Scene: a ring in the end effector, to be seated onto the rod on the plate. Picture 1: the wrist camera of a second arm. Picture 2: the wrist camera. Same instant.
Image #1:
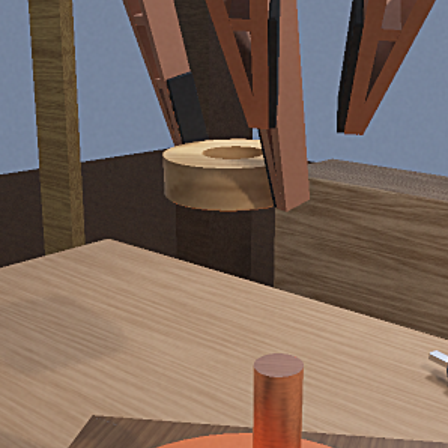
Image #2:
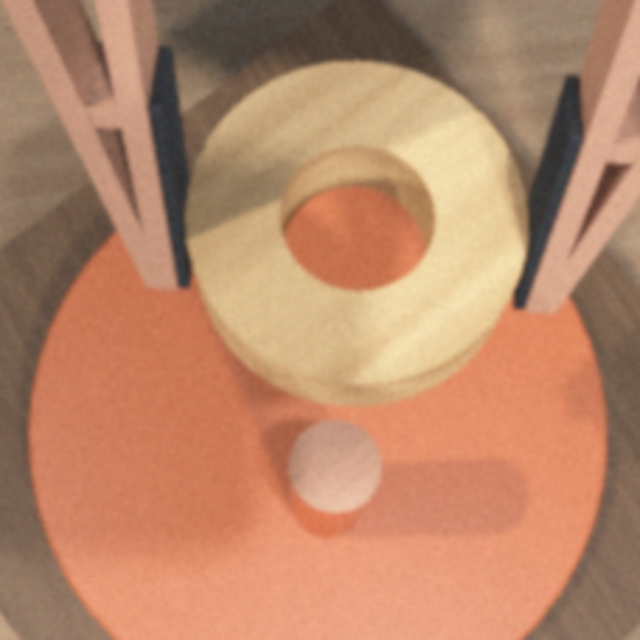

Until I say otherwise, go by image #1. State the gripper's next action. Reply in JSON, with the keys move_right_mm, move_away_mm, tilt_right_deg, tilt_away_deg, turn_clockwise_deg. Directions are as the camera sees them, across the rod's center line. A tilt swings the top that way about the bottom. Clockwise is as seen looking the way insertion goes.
{"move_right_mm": 13.8, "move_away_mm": 11.3, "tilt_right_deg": 1, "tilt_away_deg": 2, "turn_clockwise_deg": 0}
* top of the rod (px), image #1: [278, 364]
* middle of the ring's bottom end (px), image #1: [234, 191]
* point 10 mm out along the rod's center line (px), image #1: [279, 336]
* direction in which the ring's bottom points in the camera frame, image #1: [-0.01, 0.96, 0.27]
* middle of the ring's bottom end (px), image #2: [354, 253]
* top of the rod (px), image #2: [335, 465]
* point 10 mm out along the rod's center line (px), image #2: [337, 457]
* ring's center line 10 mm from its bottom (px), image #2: [357, 221]
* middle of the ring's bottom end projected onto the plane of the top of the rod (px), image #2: [337, 364]
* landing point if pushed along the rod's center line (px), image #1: [234, 382]
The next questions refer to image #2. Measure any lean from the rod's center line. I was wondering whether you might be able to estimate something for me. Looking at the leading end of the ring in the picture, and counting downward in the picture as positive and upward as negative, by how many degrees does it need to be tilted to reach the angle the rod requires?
-2°
